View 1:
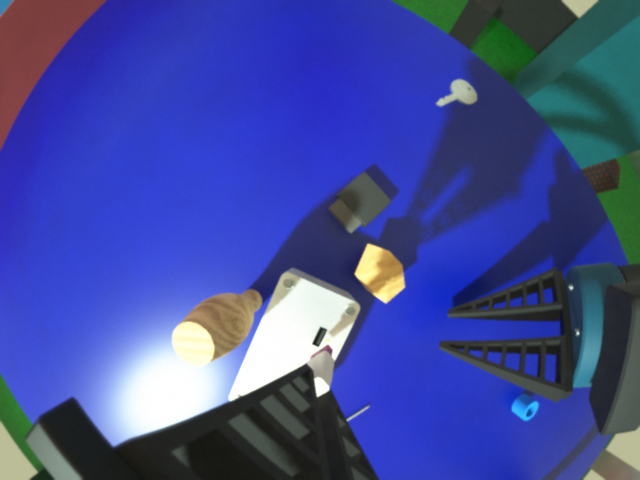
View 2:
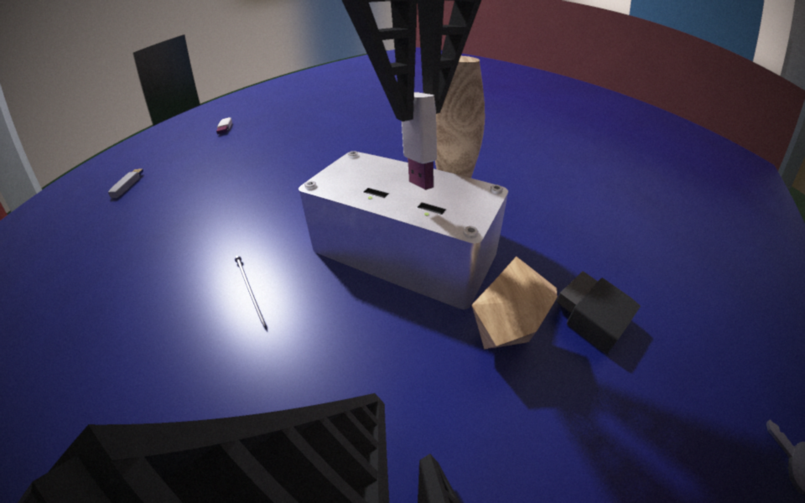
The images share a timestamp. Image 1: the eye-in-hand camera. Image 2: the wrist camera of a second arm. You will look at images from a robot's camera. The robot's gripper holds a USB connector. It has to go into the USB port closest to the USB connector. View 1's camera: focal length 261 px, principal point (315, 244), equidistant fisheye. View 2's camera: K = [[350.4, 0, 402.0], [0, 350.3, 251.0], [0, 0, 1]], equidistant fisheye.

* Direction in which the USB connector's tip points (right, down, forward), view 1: [0.13, -0.02, 0.99]
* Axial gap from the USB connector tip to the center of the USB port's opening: 12.5 mm
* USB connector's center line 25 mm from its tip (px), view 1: (316, 375)
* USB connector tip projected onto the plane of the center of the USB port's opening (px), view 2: (420, 209)
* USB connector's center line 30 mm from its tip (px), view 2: (418, 114)
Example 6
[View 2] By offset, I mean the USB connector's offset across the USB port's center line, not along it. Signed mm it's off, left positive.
4.7 mm
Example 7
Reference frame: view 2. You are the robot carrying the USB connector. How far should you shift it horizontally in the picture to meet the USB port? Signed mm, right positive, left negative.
+4.7 mm
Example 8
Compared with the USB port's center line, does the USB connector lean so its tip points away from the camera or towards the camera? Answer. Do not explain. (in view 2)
Towards
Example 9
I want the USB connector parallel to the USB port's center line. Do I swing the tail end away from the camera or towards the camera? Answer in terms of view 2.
Towards
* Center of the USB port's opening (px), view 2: (431, 208)
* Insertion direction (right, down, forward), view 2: [0.02, 0.75, 0.66]
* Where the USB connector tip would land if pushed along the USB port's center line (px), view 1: (321, 344)
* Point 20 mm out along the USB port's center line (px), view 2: (432, 168)
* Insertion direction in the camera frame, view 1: [0.00, 0.03, 1.00]
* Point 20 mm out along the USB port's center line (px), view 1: (320, 349)
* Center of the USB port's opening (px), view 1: (319, 337)
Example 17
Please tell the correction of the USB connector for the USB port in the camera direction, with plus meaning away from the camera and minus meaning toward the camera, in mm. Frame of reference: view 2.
+1.0 mm
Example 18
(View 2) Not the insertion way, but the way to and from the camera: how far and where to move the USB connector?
1.0 mm farther from the camera
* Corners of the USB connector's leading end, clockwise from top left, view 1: (310, 355), (328, 343), (333, 349), (315, 361)
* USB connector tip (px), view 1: (321, 352)
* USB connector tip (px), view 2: (421, 184)
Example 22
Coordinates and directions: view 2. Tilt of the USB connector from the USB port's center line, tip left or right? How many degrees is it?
Right, 3 degrees
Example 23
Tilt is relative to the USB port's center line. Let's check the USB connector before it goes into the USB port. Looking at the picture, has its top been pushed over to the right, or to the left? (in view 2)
Left
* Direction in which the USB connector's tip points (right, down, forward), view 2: [0.06, 0.83, 0.56]
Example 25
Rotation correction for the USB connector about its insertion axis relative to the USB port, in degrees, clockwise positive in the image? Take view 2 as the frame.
-28
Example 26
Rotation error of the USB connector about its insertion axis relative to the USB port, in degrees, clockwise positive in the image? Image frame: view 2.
+28
